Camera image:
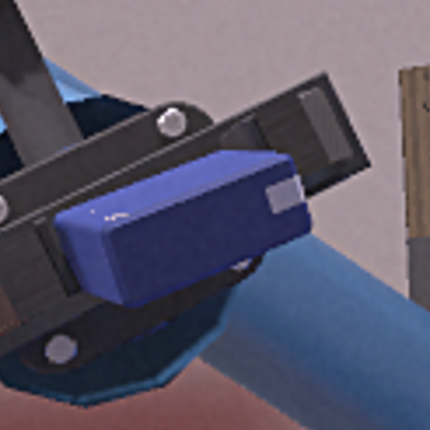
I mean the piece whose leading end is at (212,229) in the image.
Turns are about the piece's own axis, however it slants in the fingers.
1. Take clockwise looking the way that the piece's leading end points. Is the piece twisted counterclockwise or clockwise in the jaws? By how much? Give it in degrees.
Counterclockwise, 7 deg
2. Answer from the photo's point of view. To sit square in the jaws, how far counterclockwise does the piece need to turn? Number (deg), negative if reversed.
7
